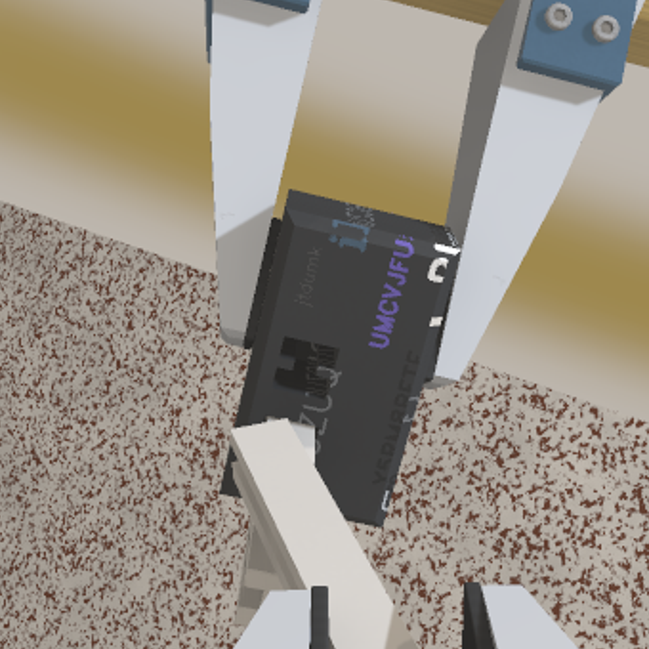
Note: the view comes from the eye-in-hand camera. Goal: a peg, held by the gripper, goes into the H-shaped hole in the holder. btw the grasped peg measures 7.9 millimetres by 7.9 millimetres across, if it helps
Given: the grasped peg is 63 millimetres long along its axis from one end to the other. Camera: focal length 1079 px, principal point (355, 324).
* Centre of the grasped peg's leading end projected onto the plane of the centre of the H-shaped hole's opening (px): (269, 377)
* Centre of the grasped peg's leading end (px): (259, 447)
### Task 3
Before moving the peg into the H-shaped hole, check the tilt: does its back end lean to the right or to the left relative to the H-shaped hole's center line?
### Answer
Right
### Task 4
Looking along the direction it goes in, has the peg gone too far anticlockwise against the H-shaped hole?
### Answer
Yes
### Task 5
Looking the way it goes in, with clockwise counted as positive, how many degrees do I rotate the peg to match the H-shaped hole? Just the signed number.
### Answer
+16
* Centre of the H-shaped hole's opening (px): (305, 368)
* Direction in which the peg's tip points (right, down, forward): [-0.35, -0.45, 0.82]
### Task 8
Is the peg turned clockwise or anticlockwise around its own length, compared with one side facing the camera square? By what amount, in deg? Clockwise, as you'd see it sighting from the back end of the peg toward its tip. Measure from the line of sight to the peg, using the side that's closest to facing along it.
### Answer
20 degrees clockwise
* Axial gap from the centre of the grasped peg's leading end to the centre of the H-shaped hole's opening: 27.1 mm
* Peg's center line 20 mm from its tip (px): (305, 537)
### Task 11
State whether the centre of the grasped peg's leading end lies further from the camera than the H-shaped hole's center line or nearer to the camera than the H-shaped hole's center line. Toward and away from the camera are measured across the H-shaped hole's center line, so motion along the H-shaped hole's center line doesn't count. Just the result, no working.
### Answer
Further
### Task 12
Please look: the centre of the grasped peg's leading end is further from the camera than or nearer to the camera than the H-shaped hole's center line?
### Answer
Further
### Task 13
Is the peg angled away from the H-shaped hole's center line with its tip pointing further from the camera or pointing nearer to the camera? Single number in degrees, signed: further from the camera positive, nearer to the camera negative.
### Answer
-9
